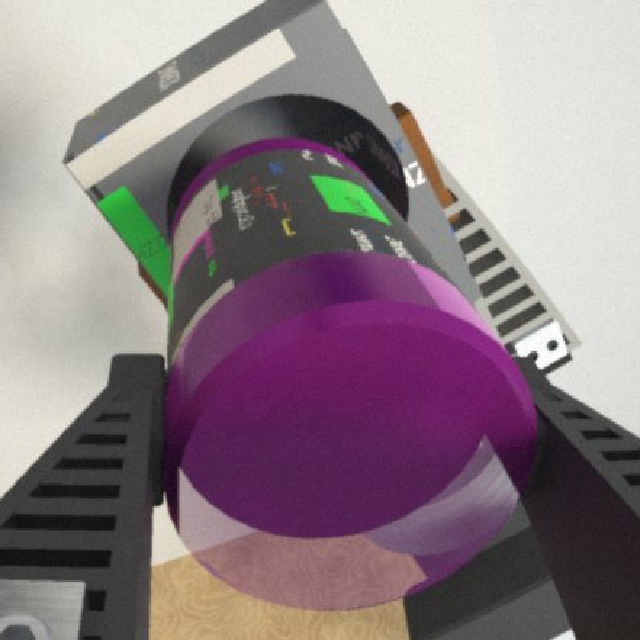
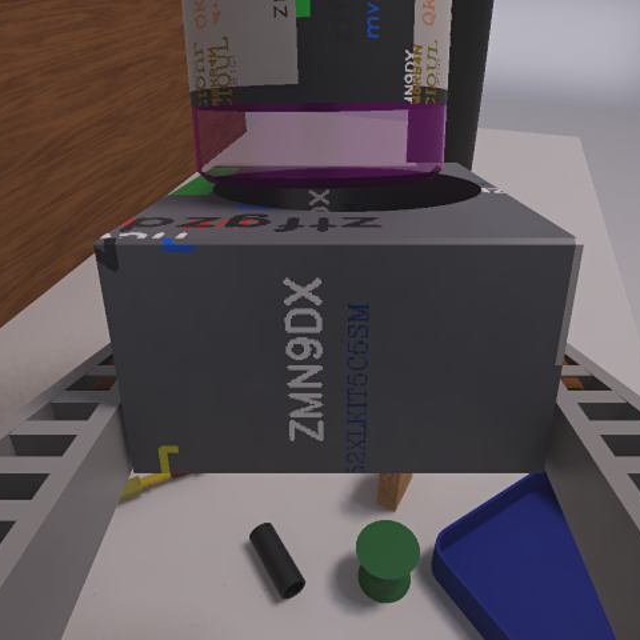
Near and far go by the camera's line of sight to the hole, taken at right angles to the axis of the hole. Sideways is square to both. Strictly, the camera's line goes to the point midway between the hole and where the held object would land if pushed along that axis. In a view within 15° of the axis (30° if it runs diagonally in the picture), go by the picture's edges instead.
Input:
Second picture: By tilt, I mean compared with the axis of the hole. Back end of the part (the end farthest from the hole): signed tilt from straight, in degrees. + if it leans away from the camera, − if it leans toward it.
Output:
4°
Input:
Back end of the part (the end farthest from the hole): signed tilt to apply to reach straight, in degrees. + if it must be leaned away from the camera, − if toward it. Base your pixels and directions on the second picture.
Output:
-4°
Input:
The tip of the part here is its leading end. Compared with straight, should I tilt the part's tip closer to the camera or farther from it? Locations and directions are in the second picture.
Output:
Farther from the camera.
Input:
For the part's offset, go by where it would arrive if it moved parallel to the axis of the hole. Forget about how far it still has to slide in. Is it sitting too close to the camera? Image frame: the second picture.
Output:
Yes
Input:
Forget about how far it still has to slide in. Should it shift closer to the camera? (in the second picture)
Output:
No
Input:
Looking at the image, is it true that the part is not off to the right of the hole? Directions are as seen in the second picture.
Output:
Yes
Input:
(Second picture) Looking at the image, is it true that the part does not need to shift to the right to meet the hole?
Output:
No
